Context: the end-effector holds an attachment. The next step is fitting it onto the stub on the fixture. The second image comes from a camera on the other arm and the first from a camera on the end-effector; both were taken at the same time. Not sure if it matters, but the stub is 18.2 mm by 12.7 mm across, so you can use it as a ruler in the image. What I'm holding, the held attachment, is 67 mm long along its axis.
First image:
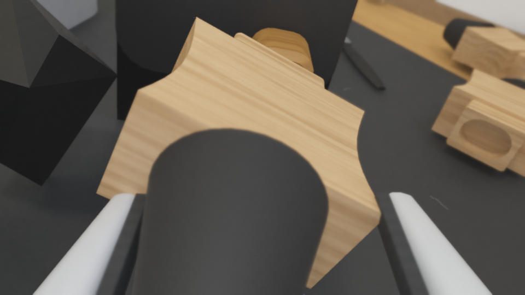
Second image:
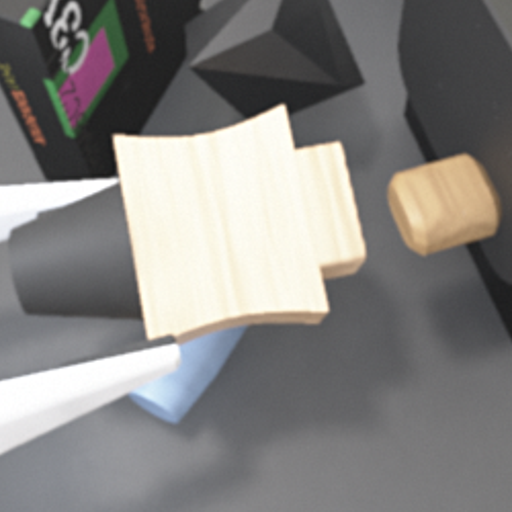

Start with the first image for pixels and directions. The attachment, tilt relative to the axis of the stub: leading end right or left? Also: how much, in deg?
5° right

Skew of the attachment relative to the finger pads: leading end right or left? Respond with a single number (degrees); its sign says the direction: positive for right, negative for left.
6

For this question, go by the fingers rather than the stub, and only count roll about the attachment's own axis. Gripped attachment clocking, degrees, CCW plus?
-29°

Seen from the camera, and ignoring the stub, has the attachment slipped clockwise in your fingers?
Yes

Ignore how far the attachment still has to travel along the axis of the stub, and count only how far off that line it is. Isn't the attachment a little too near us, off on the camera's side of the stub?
Yes

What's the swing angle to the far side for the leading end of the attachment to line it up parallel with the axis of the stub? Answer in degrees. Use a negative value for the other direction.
-2

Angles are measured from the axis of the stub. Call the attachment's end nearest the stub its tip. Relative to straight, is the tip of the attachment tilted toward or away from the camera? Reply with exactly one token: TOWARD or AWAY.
AWAY

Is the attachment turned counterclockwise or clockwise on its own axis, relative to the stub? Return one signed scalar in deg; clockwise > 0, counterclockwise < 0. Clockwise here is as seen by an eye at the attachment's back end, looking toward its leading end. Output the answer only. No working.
17

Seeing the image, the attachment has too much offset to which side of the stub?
The left

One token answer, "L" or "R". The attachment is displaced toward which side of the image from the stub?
L
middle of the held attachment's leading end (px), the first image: (264, 86)
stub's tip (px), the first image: (280, 74)
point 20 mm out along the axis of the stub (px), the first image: (283, 112)
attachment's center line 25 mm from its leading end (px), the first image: (251, 141)
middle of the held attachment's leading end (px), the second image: (347, 209)
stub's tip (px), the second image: (400, 216)
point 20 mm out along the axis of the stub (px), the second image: (307, 243)
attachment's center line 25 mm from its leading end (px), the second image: (228, 232)
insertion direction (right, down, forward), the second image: [0.96, -0.27, 0.10]
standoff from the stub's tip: 10 mm
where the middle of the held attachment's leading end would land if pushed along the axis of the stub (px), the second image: (392, 197)
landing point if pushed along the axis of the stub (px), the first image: (264, 69)

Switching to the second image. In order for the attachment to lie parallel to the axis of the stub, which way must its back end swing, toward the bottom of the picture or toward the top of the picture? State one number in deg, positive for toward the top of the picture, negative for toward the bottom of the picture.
-5

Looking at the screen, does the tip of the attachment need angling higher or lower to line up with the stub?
Higher
